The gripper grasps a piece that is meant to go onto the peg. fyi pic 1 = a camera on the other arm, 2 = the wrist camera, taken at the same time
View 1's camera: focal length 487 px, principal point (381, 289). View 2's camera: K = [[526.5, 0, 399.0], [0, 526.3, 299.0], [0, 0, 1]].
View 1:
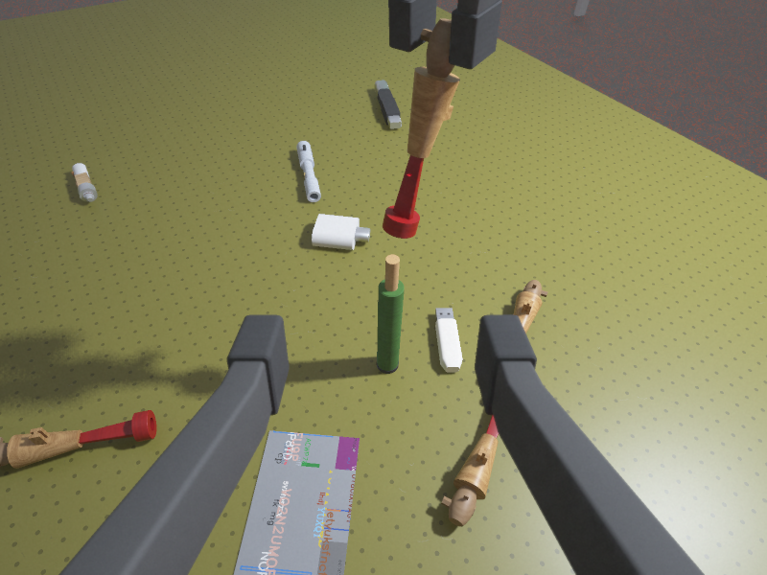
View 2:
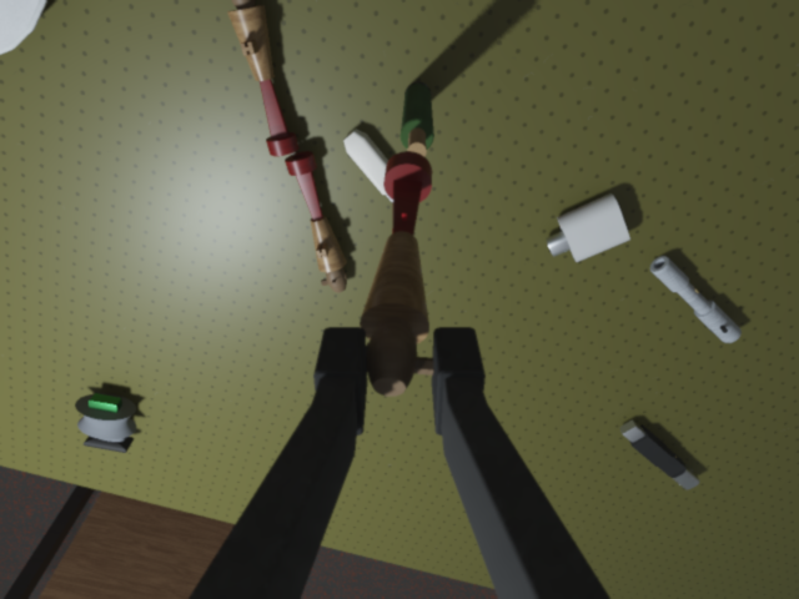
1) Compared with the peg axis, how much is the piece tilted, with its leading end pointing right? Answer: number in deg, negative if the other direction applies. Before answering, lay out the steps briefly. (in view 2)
Leading end at (408, 171)
50 mm back along its center line: (399, 269)
If it were straight, that would be at (405, 234)
The difference has a component of 4.9 px left
At about 3.56 px/mm, that's 4.9 / 3.56 = 1.4 mm
Its back end leans asin(1.4 / 50) = 2° that way, so its leading end points right
Answer: 2
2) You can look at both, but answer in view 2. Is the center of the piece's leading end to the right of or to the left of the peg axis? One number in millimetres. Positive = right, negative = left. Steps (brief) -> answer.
Leading end at (408, 171), peg at (416, 152)
Gap along the axis ≈ 21.8 mm
Pushed straight on, it lands at (409, 152)
Its miss has a component of 7.2 px left
Scale that way ≈ 2.58 px/mm
Offset = 7.2 / 2.58 = 2.8 mm
Answer: -2.8
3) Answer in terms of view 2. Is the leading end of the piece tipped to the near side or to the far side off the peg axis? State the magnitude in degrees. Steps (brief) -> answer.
Leading end at (408, 171)
50 mm back along its center line: (399, 269)
If it were straight, that would be at (405, 234)
The difference has a component of 38.4 px to the far side
At about 3.15 px/mm, that's 38.4 / 3.15 = 12.2 mm
Its back end leans asin(12.2 / 50) = 14° that way, so its leading end points to the near side
Answer: near side, 14 degrees
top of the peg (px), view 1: (392, 259)
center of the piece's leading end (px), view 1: (399, 229)
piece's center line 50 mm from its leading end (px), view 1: (424, 127)
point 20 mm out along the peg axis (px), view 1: (394, 229)
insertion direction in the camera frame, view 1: [-0.02, 0.67, 0.74]
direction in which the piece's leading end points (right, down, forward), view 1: [-0.19, 0.78, 0.60]
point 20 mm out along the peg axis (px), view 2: (416, 169)
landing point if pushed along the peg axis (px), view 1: (397, 261)
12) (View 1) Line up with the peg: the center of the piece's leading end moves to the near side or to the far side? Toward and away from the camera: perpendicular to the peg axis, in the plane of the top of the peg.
far side
